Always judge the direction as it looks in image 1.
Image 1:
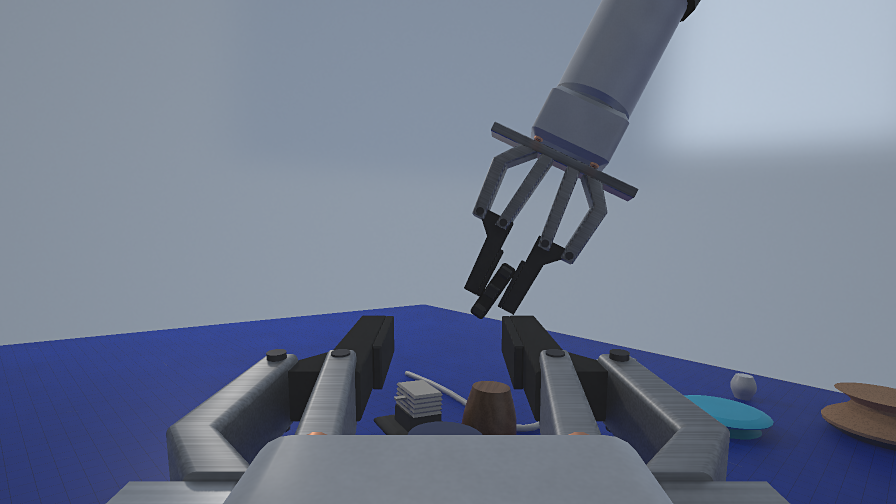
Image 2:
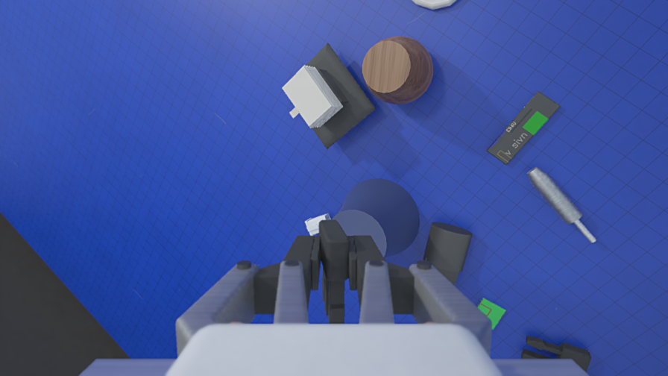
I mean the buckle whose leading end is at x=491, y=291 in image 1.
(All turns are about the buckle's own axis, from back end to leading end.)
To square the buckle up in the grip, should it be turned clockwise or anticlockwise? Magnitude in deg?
anticlockwise, 7°
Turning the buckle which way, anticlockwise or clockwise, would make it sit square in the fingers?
anticlockwise
